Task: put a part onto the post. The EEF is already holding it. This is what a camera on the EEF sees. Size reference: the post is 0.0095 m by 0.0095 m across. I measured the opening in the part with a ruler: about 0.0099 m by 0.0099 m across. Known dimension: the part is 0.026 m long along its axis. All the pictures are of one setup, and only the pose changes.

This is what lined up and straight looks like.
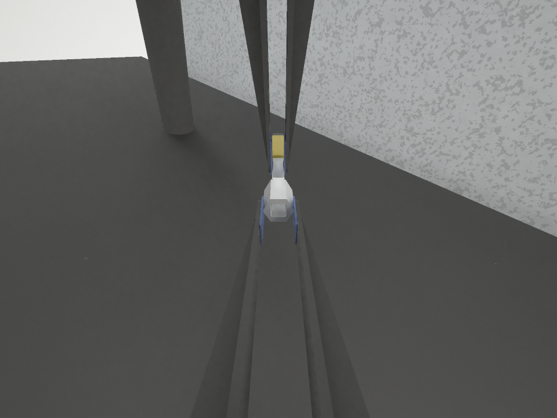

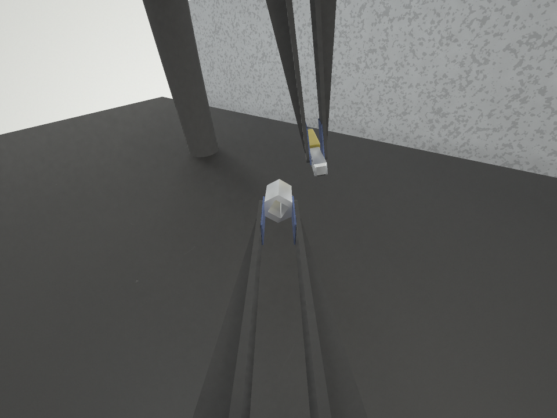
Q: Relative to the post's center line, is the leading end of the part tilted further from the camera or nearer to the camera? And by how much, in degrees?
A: 2.0° further

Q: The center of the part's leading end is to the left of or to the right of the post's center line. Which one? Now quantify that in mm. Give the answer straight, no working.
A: 31.9 mm left

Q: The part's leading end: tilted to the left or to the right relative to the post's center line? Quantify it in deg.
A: 0.5° right

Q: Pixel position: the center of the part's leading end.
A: (279, 191)

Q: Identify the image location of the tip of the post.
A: (321, 170)

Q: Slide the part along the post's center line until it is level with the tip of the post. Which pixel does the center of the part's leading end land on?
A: (279, 189)

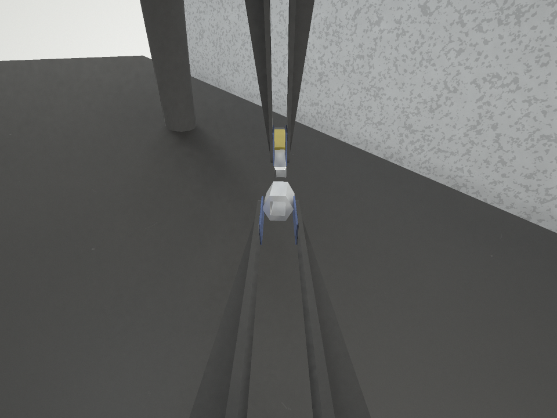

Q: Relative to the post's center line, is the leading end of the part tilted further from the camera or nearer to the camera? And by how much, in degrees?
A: 8.1° further

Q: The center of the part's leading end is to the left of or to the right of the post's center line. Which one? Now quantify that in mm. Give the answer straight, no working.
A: 0.1 mm left

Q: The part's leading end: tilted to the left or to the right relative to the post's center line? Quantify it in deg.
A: 4.4° right

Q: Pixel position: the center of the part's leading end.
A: (280, 192)

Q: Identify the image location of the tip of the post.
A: (280, 173)

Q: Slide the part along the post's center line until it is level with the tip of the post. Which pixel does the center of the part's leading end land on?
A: (280, 179)

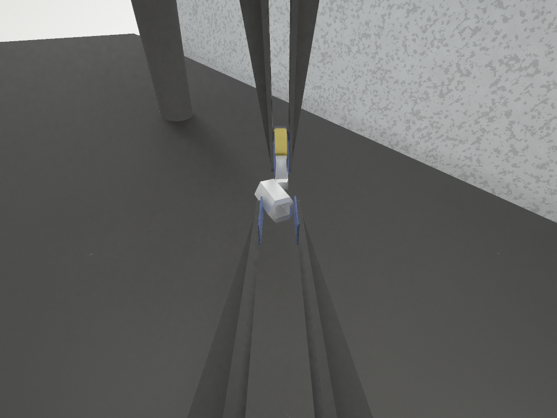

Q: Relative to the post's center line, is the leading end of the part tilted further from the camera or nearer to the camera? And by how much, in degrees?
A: 4.0° further

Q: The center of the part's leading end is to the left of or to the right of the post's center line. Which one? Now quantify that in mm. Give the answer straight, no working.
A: 10.2 mm left

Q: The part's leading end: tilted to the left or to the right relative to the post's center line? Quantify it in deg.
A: 23.5° left

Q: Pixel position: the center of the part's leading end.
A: (267, 190)

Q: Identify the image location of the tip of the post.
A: (281, 185)

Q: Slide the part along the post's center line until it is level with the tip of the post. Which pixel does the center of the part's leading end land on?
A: (267, 186)
